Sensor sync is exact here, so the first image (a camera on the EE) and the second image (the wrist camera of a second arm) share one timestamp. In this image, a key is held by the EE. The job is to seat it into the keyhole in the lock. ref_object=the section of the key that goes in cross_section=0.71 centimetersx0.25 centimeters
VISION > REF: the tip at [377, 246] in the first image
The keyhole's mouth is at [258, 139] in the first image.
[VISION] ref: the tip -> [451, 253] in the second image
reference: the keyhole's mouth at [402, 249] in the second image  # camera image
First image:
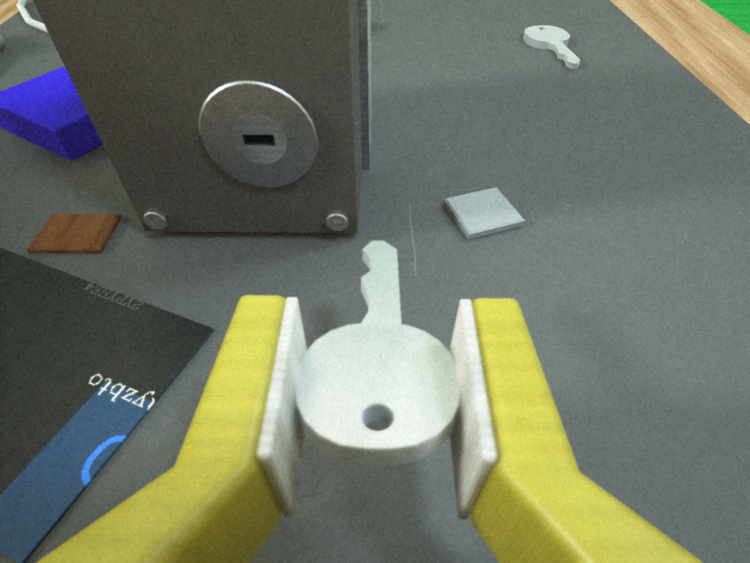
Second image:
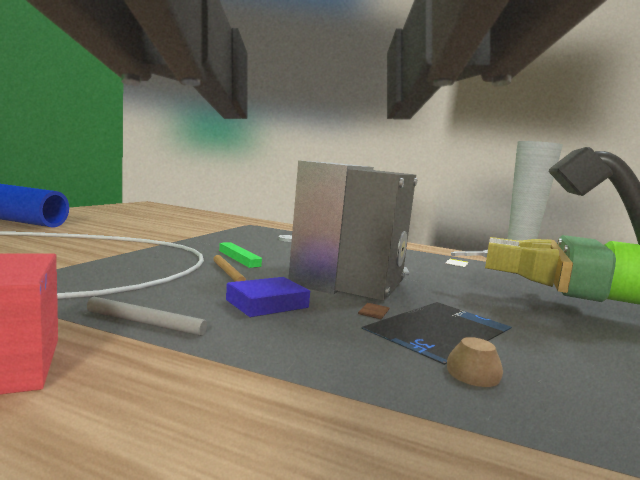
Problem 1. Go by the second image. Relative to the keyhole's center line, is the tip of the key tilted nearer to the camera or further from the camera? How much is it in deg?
1 degree further
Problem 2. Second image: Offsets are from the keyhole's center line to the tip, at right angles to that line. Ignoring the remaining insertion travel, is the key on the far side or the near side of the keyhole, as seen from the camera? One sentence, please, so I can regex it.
It is on the far side.
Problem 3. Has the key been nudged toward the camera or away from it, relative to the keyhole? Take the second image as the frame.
Away from it
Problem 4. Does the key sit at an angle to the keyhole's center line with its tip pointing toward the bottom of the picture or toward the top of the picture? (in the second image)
Down
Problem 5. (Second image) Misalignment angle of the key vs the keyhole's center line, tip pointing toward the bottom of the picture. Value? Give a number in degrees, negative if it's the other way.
10
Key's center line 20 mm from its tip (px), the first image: [377, 314]
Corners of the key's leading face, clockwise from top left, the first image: [372, 240], [383, 240], [383, 251], [372, 251]
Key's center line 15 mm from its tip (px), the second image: [471, 253]
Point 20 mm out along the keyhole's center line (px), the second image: [429, 253]
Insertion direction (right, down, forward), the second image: [-0.92, -0.16, 0.35]
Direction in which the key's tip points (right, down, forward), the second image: [-0.93, 0.02, 0.37]
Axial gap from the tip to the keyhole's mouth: 33 mm
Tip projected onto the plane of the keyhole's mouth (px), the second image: [409, 247]
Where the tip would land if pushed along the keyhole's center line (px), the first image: [379, 151]
